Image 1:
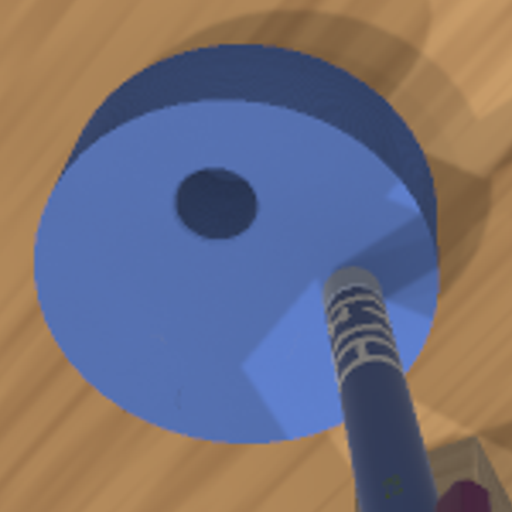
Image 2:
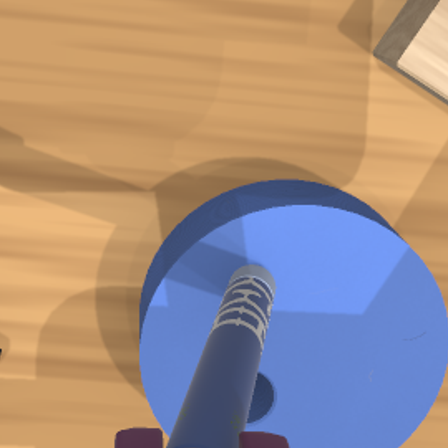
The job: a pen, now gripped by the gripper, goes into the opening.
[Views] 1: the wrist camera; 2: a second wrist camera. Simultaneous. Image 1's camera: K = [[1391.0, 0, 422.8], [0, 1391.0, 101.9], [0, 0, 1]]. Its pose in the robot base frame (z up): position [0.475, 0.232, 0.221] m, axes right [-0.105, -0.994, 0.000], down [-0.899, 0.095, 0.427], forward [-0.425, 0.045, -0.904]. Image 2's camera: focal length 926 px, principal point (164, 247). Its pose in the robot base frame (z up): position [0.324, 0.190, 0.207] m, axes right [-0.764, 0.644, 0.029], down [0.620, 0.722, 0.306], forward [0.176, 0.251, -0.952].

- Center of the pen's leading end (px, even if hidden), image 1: (351, 291)
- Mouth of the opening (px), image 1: (216, 206)
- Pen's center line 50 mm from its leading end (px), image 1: (385, 442)
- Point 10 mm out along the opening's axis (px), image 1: (207, 237)
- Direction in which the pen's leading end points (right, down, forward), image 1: [-0.14, -0.27, 0.95]
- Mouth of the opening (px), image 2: (244, 398)
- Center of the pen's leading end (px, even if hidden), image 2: (252, 285)
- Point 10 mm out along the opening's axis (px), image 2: (249, 419)
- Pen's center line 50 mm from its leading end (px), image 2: (223, 383)
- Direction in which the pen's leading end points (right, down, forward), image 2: [0.18, -0.28, 0.94]
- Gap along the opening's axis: 1 mm
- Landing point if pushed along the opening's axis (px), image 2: (252, 283)
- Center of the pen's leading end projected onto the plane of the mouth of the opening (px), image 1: (351, 288)
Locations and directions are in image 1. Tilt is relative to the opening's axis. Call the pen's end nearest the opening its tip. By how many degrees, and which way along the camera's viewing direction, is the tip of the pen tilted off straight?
11° away from the camera
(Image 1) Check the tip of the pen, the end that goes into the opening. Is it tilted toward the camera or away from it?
Away from it
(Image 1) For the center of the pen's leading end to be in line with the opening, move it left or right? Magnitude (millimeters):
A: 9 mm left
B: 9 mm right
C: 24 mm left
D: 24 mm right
C
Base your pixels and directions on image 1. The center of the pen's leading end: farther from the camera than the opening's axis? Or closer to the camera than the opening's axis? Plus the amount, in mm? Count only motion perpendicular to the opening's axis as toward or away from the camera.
Farther, 12 mm
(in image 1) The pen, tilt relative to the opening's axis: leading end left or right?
Left
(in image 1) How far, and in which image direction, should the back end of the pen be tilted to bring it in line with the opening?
6° to the left
